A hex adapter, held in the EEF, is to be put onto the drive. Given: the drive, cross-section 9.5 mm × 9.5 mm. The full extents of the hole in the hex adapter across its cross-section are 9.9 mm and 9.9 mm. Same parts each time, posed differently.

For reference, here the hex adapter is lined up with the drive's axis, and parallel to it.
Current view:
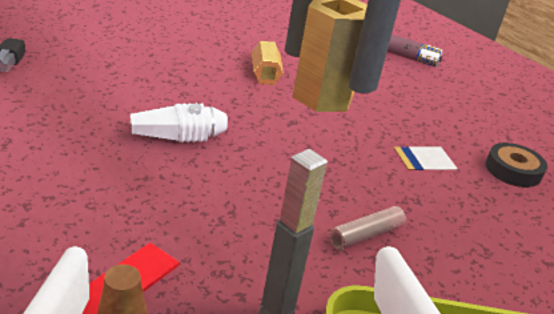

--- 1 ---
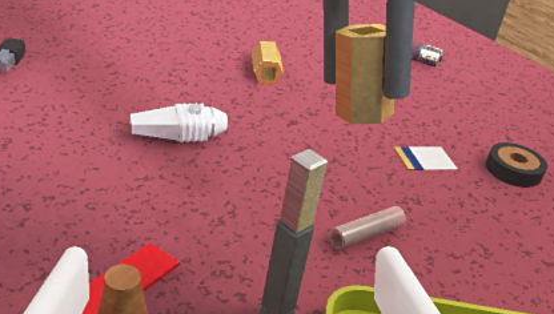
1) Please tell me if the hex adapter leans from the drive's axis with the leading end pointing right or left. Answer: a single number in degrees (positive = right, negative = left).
12
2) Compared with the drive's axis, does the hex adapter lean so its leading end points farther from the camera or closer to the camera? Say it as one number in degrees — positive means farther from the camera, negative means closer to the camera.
-8
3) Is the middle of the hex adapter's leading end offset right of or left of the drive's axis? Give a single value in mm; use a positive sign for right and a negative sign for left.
16

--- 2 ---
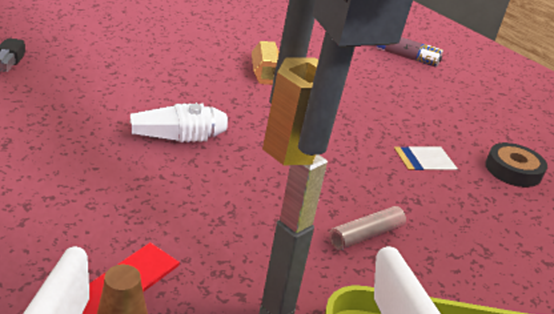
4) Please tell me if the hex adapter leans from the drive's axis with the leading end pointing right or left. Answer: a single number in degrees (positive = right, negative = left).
-2
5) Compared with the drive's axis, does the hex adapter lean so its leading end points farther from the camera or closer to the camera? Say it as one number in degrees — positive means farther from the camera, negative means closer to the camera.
3
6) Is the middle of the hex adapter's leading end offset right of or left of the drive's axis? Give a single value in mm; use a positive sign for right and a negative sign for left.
-7

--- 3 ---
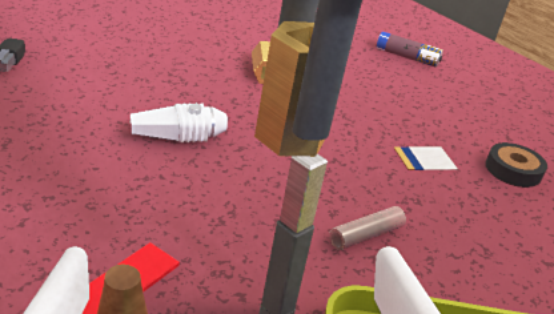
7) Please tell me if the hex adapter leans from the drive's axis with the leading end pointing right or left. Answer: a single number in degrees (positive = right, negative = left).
-1
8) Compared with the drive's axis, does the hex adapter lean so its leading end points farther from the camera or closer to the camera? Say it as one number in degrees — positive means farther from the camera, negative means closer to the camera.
1
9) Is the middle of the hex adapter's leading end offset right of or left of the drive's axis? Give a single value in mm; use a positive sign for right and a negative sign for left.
-7

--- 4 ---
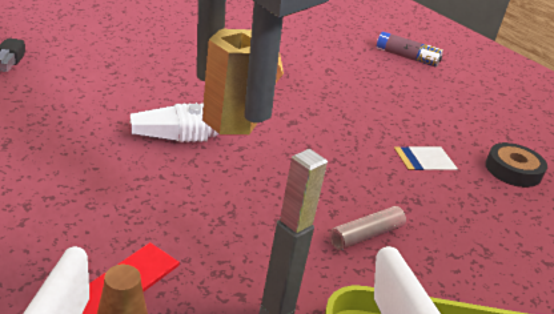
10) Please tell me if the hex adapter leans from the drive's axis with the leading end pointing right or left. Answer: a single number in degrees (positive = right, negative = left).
0
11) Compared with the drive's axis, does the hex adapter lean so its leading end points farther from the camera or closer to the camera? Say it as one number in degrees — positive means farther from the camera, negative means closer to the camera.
0
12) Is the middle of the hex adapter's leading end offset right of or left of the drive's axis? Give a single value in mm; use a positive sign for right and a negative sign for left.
-30

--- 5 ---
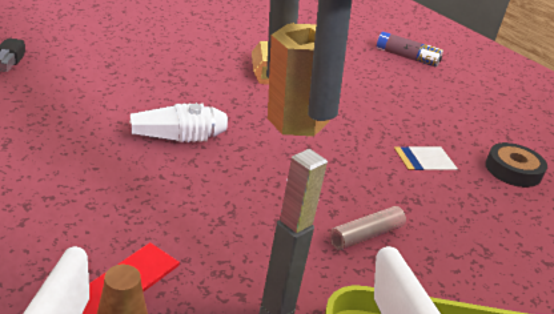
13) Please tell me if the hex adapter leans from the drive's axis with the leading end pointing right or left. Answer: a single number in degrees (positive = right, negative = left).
5
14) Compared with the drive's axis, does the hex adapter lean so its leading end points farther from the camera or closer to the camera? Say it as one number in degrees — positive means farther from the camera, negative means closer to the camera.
2
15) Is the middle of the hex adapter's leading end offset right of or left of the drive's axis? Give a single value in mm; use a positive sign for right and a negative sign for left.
-7

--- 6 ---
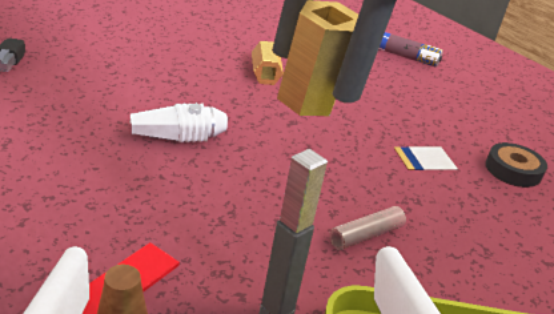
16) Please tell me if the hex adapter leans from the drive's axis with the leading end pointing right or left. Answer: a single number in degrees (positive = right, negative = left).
-5
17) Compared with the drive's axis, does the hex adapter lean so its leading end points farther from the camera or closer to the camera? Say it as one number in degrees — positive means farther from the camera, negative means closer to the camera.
4
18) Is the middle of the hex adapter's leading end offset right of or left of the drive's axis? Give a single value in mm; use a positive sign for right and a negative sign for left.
-5

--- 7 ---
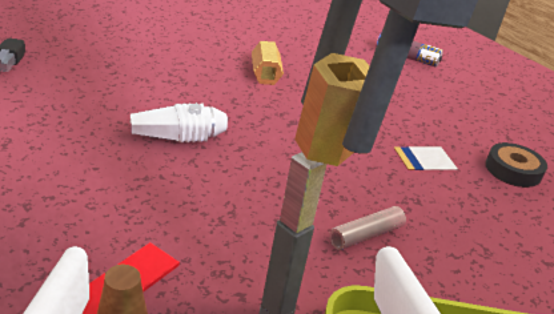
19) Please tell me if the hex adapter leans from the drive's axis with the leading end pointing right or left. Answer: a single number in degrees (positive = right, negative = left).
-3
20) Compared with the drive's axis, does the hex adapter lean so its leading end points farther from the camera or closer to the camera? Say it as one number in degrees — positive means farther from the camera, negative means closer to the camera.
7
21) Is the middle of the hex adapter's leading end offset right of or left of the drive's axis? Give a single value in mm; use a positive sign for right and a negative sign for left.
4
